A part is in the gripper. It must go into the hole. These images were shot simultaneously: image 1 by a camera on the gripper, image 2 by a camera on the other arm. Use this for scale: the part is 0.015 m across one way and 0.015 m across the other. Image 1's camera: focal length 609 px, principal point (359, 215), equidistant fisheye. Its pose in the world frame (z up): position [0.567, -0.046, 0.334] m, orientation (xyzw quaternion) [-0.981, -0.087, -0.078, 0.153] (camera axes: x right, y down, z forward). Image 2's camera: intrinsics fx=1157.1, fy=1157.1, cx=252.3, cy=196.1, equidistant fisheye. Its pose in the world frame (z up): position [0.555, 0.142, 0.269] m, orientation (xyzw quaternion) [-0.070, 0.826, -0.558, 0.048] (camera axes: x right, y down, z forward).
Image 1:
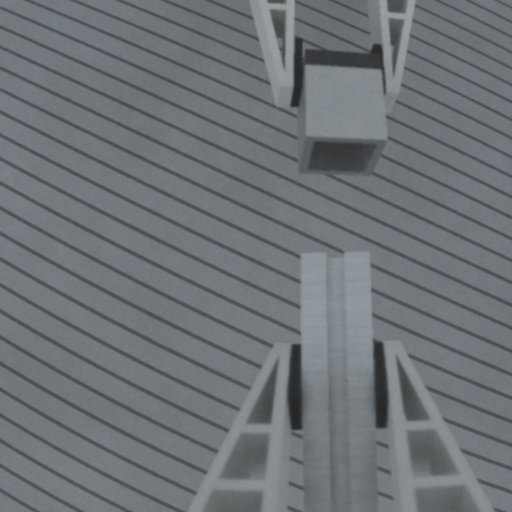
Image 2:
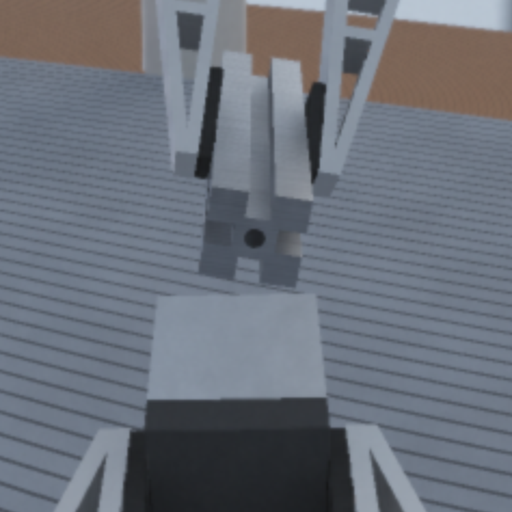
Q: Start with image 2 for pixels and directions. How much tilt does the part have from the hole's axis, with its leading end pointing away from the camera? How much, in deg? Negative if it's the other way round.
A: -2
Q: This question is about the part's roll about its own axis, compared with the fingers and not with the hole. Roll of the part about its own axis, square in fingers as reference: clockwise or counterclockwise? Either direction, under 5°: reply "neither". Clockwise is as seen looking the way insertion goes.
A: neither
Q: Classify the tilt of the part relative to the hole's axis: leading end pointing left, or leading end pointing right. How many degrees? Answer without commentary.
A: 1° left
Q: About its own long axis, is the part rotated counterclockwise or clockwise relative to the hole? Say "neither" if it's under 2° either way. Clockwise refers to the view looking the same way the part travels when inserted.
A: Counterclockwise
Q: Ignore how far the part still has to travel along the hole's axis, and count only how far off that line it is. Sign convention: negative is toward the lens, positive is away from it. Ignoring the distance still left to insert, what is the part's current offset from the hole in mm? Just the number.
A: -1.6
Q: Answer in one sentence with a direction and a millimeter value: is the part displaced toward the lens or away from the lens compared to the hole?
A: It is displaced 1.6 mm toward the lens.
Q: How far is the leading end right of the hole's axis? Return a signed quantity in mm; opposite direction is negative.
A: 2.6
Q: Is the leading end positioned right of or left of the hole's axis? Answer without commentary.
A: Right
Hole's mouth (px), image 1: (340, 157)
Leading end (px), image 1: (335, 262)
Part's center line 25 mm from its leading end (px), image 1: (338, 370)
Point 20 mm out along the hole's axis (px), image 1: (344, 231)
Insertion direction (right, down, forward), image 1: [-0.05, -0.92, 0.38]
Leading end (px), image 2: (254, 238)
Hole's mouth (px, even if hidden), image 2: (238, 359)
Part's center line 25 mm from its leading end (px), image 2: (255, 168)
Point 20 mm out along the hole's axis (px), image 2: (237, 277)
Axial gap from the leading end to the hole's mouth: 28.2 mm
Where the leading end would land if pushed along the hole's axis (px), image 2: (257, 348)
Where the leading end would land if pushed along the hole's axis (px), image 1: (331, 153)
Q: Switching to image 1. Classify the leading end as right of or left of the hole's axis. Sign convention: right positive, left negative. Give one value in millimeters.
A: -2.2
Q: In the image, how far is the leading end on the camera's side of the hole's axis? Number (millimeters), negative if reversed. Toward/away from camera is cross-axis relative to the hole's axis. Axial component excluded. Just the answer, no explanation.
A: 2.0
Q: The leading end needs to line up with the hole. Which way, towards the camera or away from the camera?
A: Away
